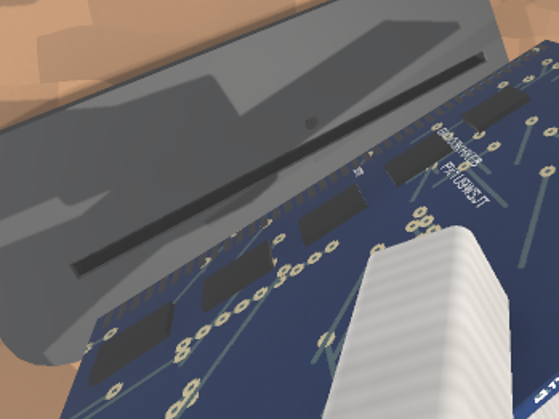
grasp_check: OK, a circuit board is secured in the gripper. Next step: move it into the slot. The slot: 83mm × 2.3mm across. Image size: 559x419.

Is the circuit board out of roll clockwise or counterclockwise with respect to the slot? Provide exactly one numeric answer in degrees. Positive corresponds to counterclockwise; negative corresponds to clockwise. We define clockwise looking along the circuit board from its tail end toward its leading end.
7.6
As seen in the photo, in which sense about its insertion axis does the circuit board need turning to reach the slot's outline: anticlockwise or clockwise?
clockwise
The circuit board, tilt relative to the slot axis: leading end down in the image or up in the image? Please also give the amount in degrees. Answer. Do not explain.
up, 6.3°
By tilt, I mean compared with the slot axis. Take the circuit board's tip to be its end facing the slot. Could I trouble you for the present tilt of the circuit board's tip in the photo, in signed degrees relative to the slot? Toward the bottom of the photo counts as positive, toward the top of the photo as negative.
-6.3°
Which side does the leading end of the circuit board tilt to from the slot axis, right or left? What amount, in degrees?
right, 8.8°
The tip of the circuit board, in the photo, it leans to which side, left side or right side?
right
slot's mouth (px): (318, 143)
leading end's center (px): (350, 165)
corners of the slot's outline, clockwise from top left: (81, 260), (479, 53), (482, 62), (88, 272)
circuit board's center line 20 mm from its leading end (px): (380, 221)
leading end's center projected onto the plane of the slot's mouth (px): (320, 144)
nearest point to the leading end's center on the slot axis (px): (349, 165)
